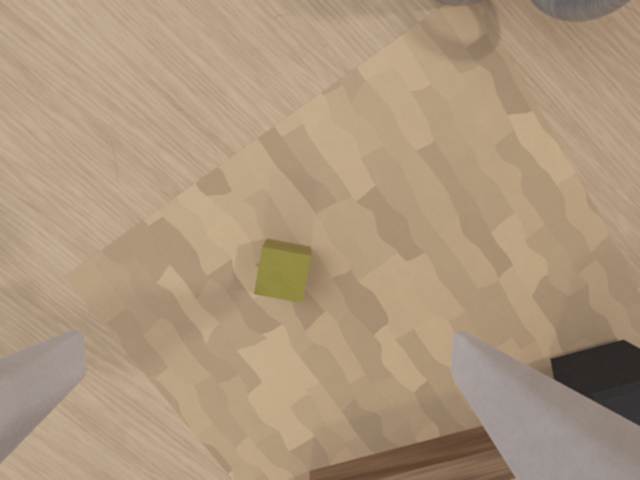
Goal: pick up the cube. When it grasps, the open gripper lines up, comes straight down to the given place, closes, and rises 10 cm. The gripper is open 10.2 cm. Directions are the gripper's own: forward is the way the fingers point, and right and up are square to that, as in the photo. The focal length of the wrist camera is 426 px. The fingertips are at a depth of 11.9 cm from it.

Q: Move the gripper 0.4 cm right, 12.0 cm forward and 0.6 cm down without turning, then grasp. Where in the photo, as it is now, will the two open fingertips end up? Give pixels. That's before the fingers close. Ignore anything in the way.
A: (205, 270) and (387, 271)

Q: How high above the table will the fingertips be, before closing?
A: 0.8 cm

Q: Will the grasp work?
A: Yes.
